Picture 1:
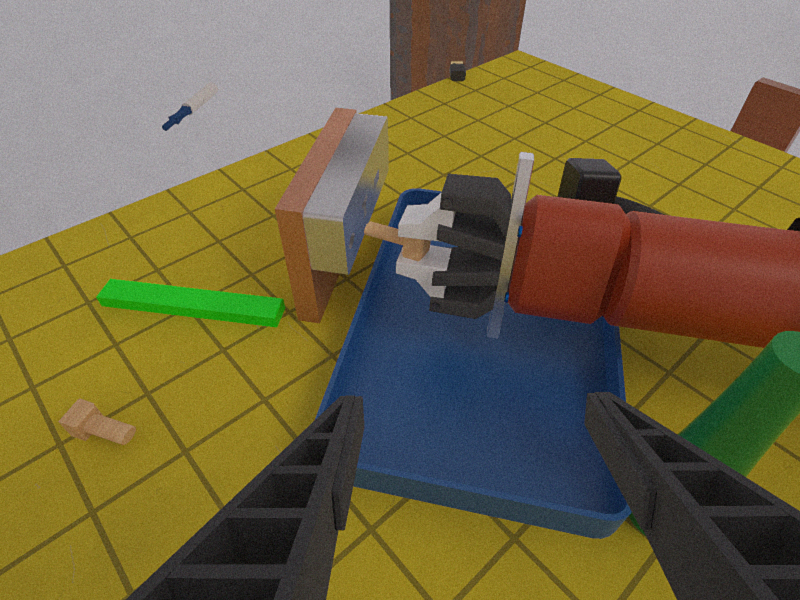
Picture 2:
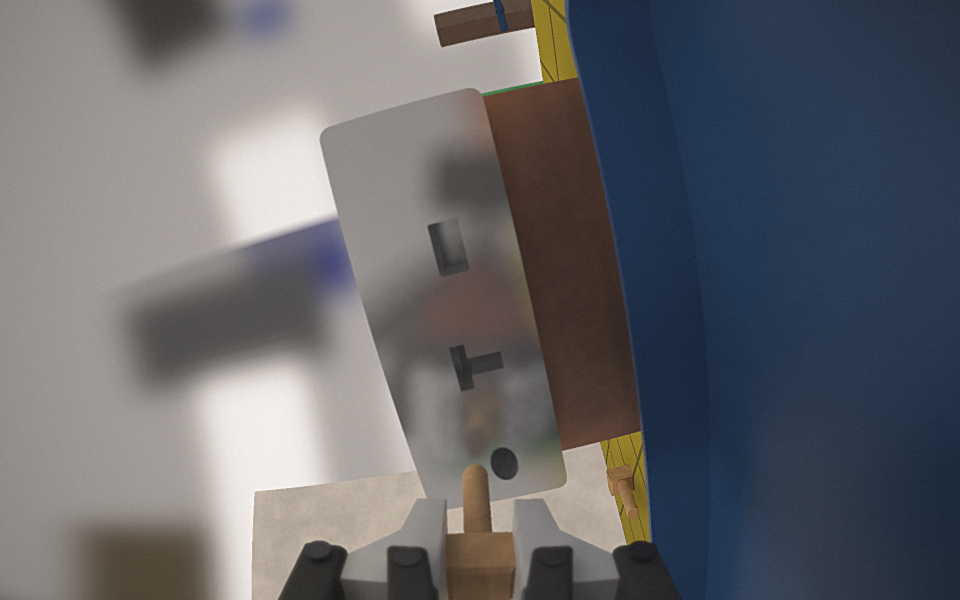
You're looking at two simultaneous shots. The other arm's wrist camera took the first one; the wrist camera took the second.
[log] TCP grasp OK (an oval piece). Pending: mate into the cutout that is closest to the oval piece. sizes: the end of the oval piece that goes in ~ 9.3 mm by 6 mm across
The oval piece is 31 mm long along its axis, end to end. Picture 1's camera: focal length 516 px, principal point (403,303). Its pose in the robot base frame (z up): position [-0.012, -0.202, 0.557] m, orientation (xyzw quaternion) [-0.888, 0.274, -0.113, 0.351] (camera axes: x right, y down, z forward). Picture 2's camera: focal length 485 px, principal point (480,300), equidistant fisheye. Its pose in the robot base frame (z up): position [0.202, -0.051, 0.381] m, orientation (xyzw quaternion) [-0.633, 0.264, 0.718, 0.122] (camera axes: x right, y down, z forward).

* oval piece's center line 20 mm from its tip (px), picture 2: (478,544)
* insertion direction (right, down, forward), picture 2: [0.01, -0.23, 0.97]

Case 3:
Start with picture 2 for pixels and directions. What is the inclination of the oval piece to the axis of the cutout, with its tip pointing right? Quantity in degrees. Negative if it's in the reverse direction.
-2.5

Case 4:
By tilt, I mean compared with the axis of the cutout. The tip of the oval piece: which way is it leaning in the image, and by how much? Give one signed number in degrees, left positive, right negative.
2.5°
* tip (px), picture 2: (475,476)

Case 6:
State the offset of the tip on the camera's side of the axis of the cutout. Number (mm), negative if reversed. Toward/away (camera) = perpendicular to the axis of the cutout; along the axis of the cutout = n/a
2

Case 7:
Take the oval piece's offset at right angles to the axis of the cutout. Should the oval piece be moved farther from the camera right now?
Yes
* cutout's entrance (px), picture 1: (351,240)

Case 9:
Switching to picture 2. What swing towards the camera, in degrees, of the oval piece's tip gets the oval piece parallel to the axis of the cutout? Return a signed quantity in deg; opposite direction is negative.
-12.1
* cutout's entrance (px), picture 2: (504,464)
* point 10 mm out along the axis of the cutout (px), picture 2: (506,486)
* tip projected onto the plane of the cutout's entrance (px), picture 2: (475,459)
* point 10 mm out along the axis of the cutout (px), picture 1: (371,242)
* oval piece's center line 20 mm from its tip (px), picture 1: (405,238)
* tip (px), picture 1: (368,228)
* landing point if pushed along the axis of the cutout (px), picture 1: (352,226)

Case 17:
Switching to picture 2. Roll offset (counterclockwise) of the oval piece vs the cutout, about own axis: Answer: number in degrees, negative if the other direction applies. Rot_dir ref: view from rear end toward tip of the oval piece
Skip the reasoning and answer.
-13.5

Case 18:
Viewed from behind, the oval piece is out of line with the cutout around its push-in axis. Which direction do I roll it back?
Counterclockwise

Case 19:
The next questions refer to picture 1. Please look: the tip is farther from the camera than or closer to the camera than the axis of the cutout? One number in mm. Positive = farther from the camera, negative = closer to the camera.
-2
